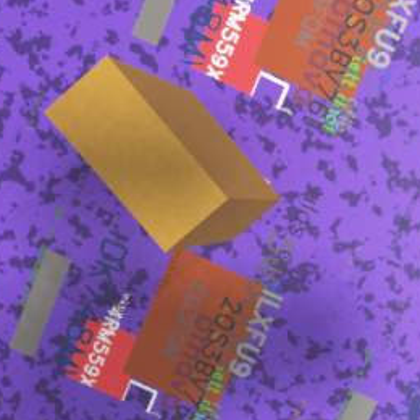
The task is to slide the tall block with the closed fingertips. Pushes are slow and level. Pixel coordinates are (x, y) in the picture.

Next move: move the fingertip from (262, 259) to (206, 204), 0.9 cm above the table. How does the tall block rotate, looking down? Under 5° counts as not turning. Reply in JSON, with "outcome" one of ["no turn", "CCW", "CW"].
{"outcome": "CW"}
